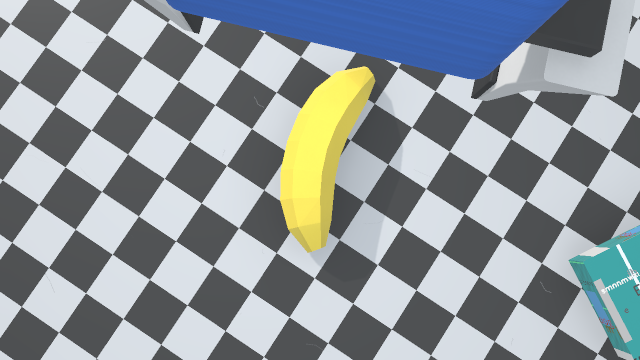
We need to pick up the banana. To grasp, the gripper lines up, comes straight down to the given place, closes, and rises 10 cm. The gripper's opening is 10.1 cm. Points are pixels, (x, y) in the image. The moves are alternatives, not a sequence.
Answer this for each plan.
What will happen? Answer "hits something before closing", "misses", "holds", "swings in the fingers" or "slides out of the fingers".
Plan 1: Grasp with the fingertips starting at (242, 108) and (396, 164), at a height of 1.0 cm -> holds
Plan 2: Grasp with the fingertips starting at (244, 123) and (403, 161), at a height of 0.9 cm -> holds
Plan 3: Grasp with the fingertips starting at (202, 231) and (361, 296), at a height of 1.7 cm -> misses
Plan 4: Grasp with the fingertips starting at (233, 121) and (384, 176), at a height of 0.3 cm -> holds
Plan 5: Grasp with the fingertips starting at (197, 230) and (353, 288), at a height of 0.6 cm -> misses
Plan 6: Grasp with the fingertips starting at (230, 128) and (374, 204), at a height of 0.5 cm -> holds
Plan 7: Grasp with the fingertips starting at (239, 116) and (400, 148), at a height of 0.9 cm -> holds
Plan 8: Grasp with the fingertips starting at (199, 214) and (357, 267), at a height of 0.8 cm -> slides out of the fingers
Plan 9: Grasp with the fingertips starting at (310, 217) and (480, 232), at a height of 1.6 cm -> hits something before closing
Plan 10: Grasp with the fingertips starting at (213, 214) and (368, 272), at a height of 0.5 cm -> slides out of the fingers
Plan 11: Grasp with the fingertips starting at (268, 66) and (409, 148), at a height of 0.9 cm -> holds
